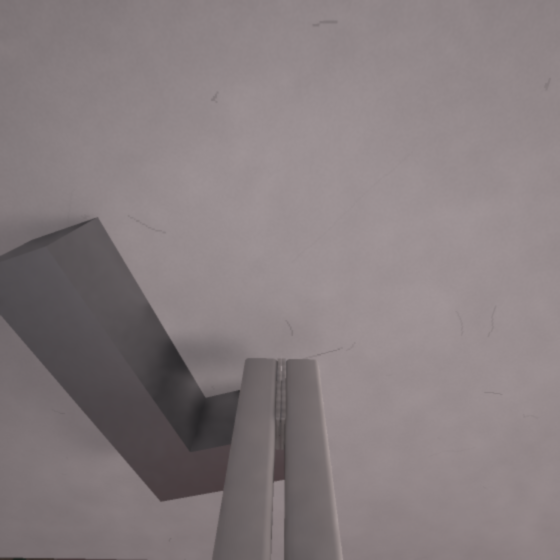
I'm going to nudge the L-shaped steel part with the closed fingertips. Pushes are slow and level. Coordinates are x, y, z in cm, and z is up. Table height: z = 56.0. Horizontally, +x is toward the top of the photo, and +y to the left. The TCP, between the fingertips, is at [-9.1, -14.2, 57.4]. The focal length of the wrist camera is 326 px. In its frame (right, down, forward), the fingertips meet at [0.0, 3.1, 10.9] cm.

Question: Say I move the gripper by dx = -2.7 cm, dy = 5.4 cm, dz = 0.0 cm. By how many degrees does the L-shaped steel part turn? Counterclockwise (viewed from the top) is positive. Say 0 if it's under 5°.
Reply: -19
